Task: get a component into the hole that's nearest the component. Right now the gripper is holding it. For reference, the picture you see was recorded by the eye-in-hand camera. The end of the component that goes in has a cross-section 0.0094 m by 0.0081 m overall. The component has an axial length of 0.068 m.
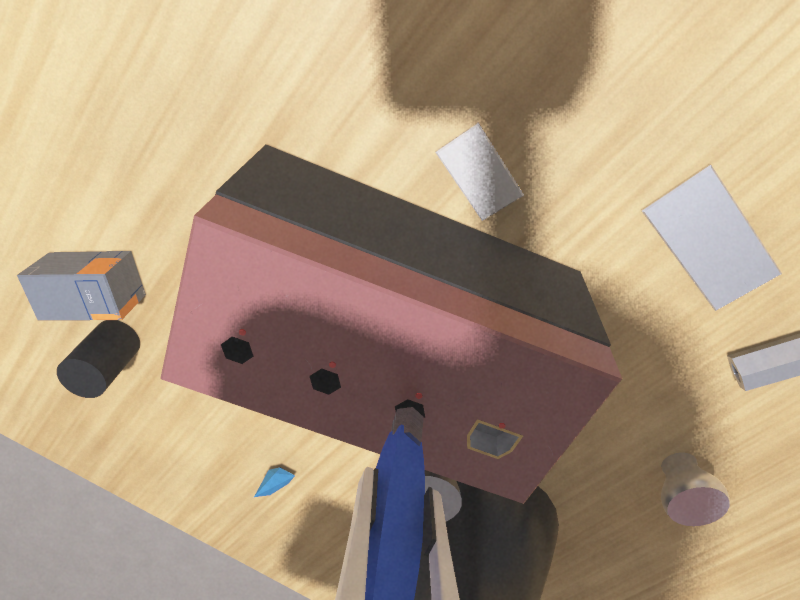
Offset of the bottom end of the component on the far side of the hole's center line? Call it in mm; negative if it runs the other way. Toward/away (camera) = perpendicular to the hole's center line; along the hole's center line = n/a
-2

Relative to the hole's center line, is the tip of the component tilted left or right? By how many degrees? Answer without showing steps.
Right, 1°

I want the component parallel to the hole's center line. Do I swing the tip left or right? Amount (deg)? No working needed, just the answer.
Left, 1°

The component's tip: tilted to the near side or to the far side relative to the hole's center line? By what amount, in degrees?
Far side, 3°
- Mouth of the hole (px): (409, 411)
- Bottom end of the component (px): (408, 418)
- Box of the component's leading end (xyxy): [394, 407, 422, 429]
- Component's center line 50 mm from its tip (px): (387, 569)
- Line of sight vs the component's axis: 40°
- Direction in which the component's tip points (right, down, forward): [0.10, -0.46, 0.88]
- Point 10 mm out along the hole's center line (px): (407, 435)
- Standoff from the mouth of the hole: 5 mm
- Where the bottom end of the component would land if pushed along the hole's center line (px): (409, 406)
